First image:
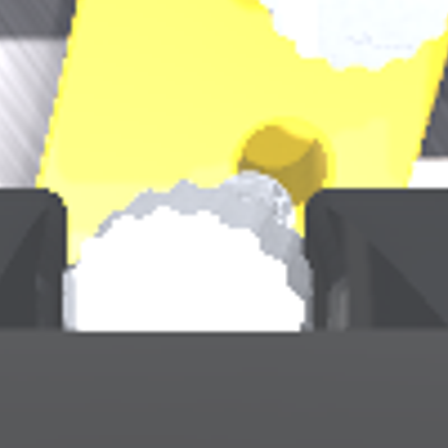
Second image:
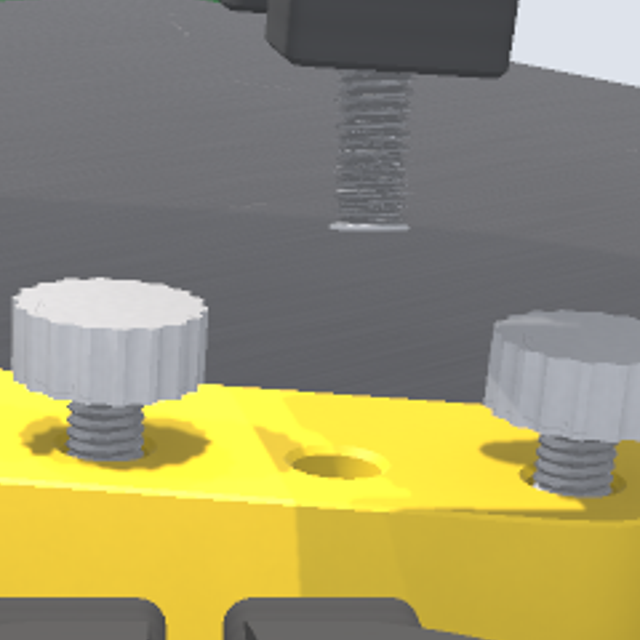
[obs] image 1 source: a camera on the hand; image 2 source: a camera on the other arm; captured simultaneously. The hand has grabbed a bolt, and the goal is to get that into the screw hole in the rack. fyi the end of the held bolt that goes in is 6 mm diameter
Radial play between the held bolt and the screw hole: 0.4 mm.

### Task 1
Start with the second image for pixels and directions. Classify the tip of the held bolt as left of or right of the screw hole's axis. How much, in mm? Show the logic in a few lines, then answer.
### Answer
Tip at (368, 230), screw hole at (337, 461)
Gap along the axis ≈ 16.6 mm
Pushed straight in, it lands at (348, 447)
Its miss has a component of 10.4 px right
Scale that way ≈ 13.24 px/mm
Offset = 10.4 / 13.24 = 0.8 mm
Answer: 0.8 mm right

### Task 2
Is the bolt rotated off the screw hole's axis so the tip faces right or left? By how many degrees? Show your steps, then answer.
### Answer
Tip at (368, 230)
10 mm back along its center line: (374, 86)
If it were straight, that would be at (382, 88)
The difference has a component of 7.3 px left
At about 14.05 px/mm, that's 7.3 / 14.05 = 0.5 mm
Its tail end leans asin(0.5 / 10) = 3° that way, so its tip points right
Answer: 3° right

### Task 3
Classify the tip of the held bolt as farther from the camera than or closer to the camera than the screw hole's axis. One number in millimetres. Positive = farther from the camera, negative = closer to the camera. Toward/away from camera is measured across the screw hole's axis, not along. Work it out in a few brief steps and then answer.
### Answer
The second image: tip at (368, 230), screw hole at (337, 461)
The first image: tip at (251, 213), screw hole at (283, 168)
Let g be the gap along the axis, d the offset away from the second image's camera, and s the offset to the right in the second image
s ≈ 0.8 mm
In the second image it looks 16.8 mm out along the axis: 0.95 g + 0.32 d = 16.8
In the first image it looks -2.7 mm across the axis (right is positive): -0.88 d + 0.47 s = -2.7
Solving: g = 16.5 mm, d = 3.5 mm
Answer: 3.5

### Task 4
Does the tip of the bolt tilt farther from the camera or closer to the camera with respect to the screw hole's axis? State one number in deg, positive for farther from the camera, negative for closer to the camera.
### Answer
-12
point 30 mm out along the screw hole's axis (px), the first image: (315, 307)
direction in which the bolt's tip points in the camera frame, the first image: [0.23, -0.36, 0.90]
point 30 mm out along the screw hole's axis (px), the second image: (374, 45)
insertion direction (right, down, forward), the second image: [-0.04, 0.89, 0.46]
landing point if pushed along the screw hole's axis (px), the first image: (241, 147)

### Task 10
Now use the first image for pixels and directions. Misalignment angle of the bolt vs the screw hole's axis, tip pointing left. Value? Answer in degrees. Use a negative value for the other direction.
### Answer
-12

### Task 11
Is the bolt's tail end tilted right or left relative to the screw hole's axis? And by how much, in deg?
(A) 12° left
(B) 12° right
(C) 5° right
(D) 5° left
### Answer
A

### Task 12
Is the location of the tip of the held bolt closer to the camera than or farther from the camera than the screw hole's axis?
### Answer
closer

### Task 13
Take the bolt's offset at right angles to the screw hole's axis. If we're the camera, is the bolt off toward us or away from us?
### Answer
toward us
